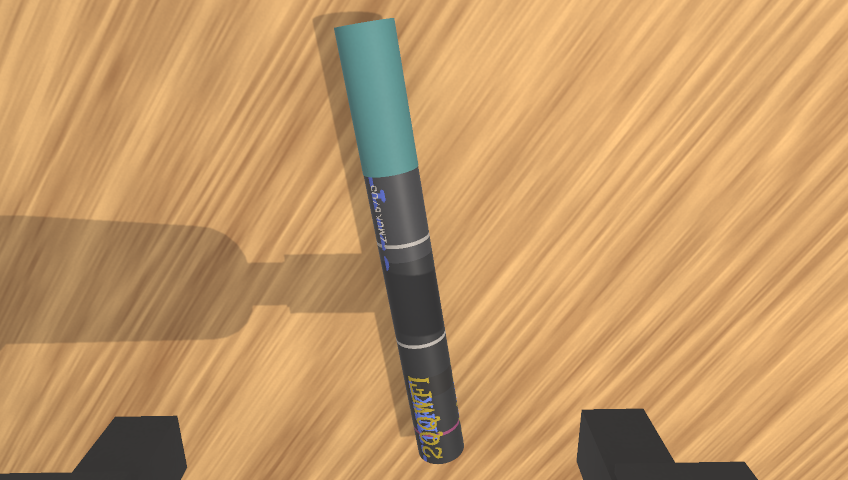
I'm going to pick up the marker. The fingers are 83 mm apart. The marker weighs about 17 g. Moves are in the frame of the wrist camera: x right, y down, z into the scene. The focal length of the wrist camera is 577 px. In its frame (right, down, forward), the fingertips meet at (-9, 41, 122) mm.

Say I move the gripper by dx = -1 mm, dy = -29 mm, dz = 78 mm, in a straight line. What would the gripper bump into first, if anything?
The table

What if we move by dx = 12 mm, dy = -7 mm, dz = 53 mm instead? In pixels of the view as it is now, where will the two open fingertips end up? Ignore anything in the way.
(296, 354) and (570, 350)
